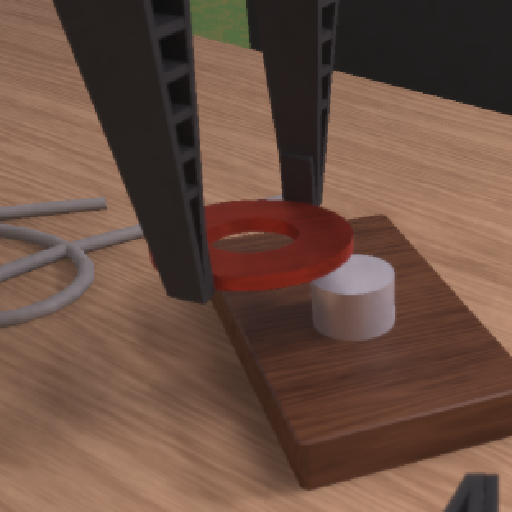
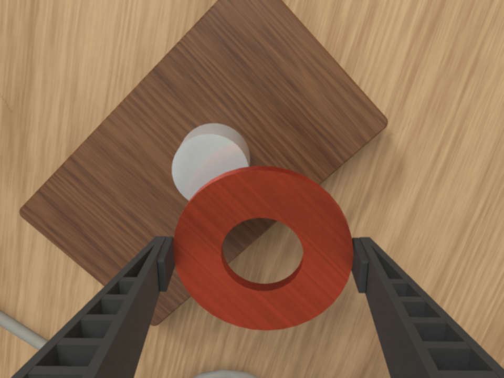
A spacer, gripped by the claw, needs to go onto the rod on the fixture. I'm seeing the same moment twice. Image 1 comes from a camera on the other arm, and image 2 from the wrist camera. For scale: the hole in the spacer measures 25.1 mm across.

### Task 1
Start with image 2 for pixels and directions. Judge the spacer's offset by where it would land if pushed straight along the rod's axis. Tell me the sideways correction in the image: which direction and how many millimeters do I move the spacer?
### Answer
Left, 19.5 mm

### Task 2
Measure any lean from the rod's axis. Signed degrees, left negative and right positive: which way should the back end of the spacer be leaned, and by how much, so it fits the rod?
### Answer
+3°

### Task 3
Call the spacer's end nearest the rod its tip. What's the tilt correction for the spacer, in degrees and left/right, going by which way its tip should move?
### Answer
3° left

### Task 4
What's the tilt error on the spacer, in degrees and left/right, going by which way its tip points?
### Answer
3° right

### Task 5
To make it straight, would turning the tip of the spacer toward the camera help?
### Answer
No

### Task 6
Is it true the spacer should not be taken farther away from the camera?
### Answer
Yes
